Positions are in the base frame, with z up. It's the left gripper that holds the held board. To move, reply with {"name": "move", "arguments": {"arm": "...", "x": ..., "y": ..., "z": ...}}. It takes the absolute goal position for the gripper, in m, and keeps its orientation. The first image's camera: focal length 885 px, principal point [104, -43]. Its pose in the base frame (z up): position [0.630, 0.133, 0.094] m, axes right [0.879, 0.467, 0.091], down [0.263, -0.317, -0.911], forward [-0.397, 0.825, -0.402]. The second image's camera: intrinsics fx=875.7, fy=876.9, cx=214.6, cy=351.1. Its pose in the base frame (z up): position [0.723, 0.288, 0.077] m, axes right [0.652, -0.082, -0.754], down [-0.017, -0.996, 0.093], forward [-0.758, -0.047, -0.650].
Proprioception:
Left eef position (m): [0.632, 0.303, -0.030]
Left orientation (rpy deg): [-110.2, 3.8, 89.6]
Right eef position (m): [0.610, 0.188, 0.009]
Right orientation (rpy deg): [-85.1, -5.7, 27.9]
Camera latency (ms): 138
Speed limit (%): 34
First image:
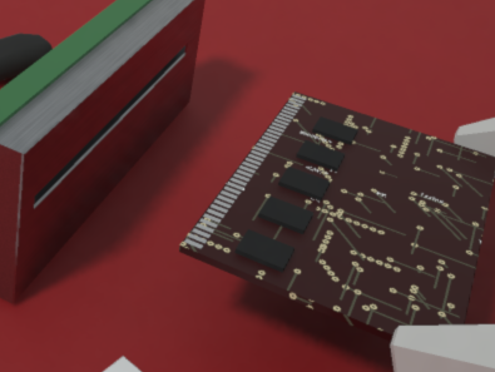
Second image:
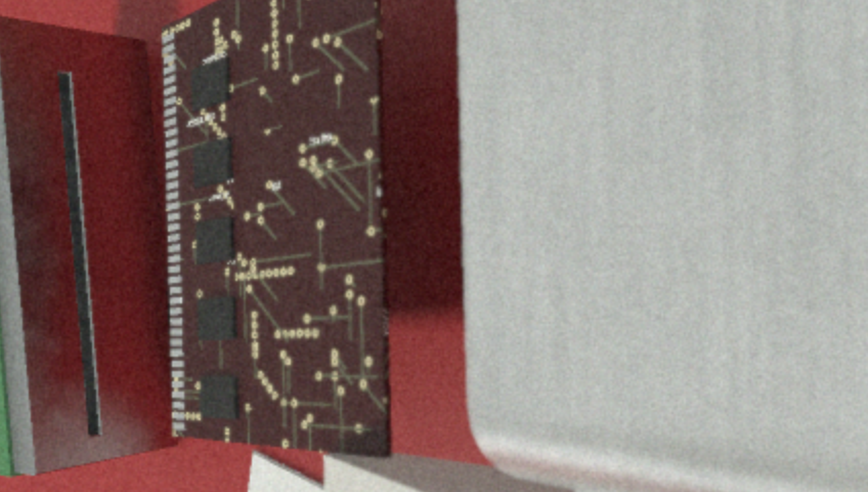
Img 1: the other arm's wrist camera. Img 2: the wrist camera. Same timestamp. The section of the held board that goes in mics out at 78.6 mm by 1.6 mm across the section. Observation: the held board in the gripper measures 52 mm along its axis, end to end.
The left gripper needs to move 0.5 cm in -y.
{"name": "move", "arguments": {"arm": "left", "x": 0.632, "y": 0.298, "z": -0.030}}
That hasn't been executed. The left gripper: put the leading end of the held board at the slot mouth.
{"name": "move", "arguments": {"arm": "left", "x": 0.600, "y": 0.302, "z": -0.029}}
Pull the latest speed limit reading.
34%
